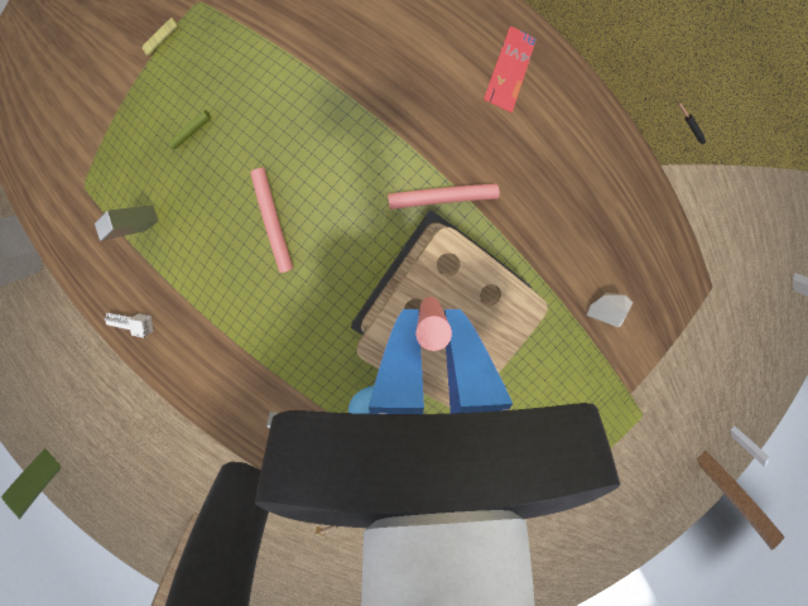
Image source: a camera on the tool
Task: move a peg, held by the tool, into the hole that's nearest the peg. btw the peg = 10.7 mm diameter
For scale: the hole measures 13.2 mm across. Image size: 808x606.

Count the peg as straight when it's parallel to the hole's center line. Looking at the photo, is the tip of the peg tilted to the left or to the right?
To the right.

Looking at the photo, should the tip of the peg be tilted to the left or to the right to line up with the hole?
To the left.

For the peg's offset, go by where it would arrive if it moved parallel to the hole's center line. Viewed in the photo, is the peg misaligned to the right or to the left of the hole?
Right

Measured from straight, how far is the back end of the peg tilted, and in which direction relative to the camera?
14°, toward the camera

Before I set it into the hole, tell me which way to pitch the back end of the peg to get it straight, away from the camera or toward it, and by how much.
Away from the camera by 14°

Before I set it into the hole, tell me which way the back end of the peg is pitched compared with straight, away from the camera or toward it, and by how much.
Toward the camera by 14°

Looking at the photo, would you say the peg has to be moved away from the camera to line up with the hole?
Yes

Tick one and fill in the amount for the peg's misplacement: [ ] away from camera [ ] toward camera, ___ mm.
Toward camera, 2 mm

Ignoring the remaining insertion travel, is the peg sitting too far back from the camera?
No.
